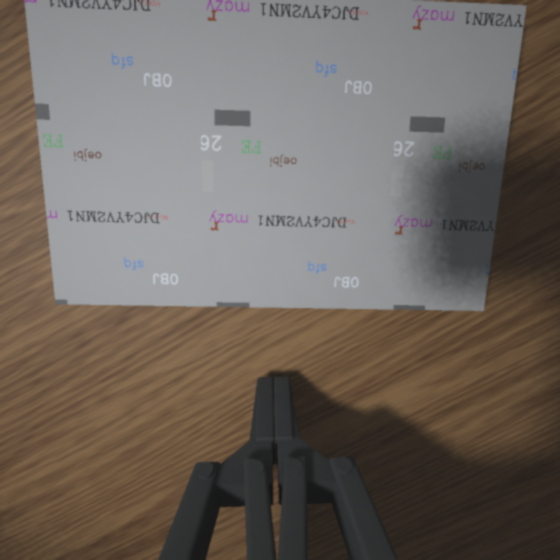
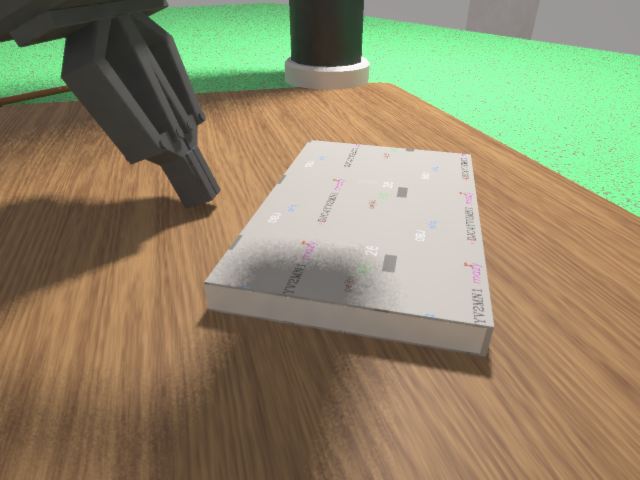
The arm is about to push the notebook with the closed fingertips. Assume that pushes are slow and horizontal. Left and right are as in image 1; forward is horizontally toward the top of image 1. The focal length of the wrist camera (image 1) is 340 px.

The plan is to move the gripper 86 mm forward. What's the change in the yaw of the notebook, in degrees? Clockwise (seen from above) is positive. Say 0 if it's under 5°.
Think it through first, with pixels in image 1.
The push goes from [273, 390] to [272, 168].
In image 1, it goes mostly up.
The center of mass is at [276, 166].
The push's line passes through the center of mass.
Pushing up, through the center of mass, slides it with almost no turn.
Answer: 0
